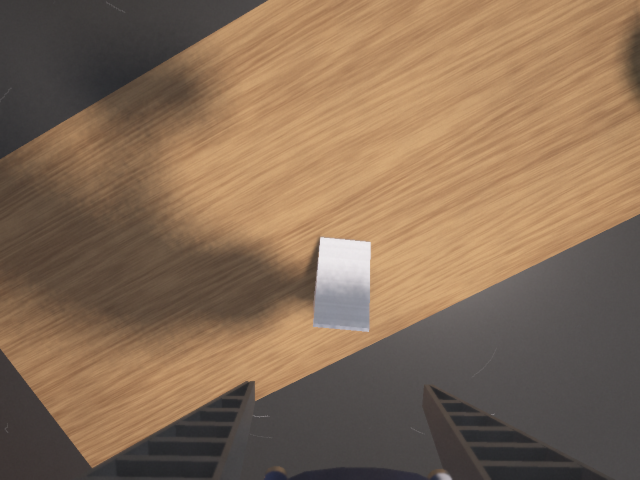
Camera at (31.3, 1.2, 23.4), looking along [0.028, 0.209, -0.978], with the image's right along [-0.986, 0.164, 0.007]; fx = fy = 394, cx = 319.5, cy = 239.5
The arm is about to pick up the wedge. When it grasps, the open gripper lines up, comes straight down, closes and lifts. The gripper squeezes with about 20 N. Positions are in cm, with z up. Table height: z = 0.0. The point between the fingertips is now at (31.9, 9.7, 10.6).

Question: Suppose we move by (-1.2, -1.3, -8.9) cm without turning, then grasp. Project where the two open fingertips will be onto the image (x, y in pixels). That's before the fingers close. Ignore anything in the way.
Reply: (295, 277) and (401, 279)

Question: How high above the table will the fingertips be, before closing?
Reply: 1.6 cm

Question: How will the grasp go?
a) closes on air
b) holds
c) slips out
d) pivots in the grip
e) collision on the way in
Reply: b
